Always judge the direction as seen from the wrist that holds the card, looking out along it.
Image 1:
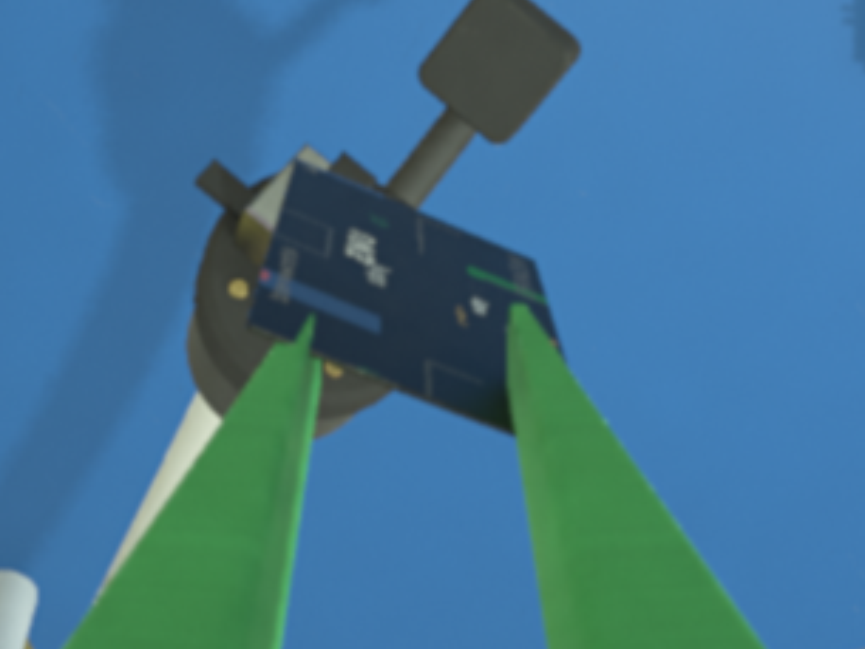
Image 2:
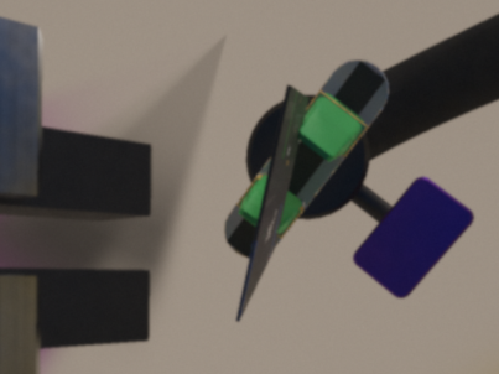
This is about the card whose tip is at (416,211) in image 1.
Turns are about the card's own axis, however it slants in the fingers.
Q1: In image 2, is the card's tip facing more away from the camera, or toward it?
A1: toward
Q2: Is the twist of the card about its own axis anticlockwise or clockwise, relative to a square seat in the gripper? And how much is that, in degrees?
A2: clockwise, 24°
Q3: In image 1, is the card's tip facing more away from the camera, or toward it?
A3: away
